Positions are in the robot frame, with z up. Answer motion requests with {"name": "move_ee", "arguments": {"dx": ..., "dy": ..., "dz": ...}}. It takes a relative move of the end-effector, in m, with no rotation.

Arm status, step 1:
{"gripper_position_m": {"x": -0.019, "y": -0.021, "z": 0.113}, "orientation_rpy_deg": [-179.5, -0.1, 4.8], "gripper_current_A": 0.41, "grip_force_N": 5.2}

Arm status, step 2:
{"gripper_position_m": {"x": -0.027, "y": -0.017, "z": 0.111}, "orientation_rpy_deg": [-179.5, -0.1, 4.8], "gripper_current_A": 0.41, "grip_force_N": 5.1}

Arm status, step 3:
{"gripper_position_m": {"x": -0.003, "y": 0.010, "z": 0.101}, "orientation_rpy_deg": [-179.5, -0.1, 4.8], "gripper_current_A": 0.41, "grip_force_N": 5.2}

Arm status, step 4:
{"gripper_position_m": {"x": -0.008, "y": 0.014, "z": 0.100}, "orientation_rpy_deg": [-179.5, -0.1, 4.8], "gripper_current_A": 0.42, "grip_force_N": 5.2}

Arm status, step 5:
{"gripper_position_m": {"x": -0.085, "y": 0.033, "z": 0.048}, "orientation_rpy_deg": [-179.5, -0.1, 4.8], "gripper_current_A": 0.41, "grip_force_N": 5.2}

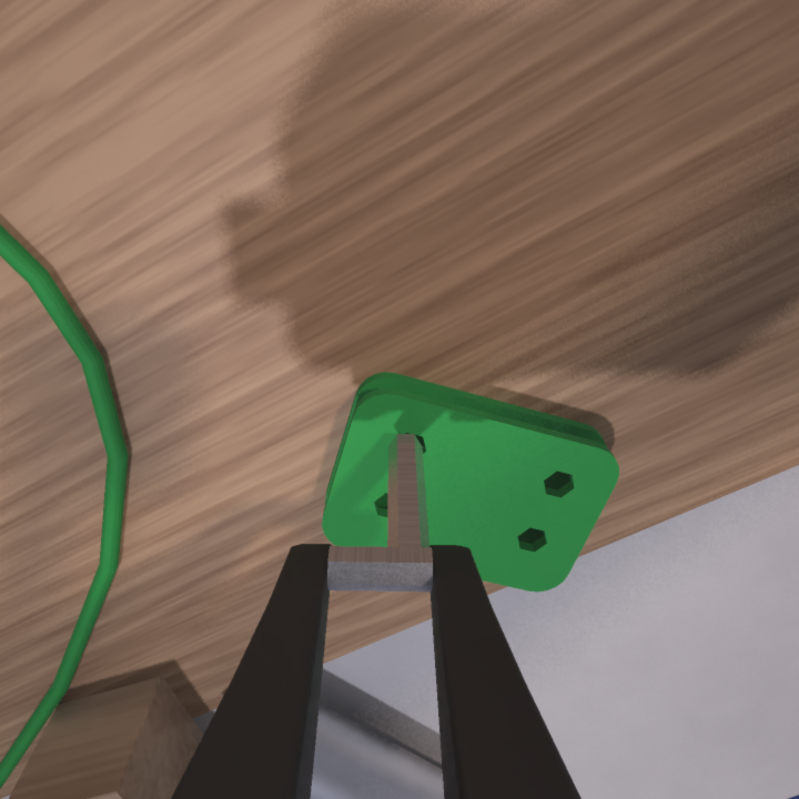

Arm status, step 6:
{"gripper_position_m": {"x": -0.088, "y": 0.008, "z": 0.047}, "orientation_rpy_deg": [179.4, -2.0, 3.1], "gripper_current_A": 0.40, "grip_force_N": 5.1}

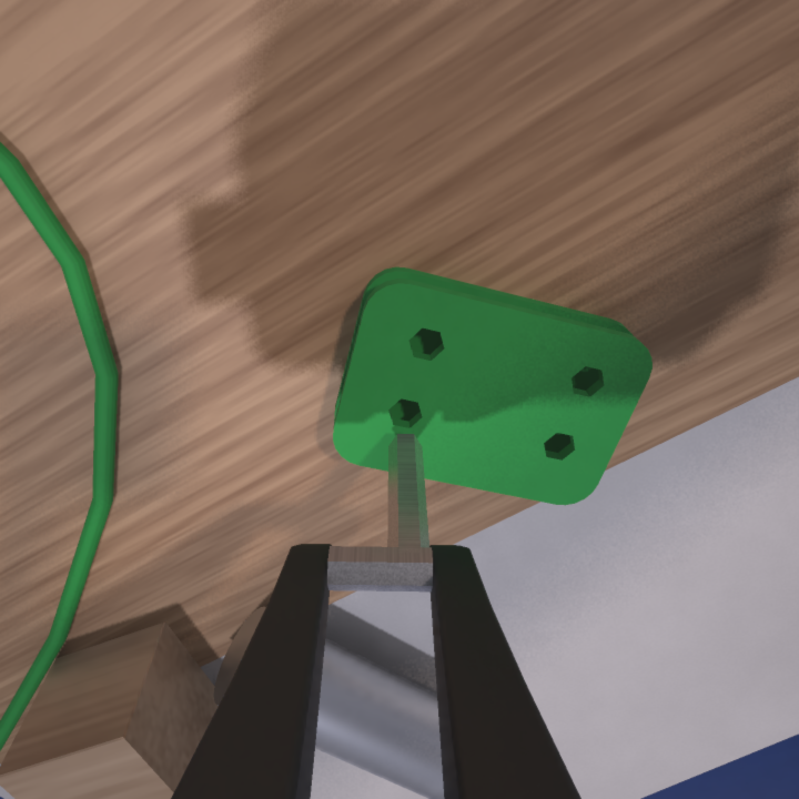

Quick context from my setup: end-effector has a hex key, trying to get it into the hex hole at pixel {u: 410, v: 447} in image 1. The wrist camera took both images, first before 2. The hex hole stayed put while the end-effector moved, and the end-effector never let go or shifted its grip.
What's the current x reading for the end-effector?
-0.088 m
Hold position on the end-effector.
{"name": "move_ee", "arguments": {"dx": 0.000, "dy": 0.000, "dz": 0.000}}
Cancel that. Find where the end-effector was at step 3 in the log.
{"x": -0.003, "y": 0.010, "z": 0.101}
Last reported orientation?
[179.4, -2.0, 3.1]
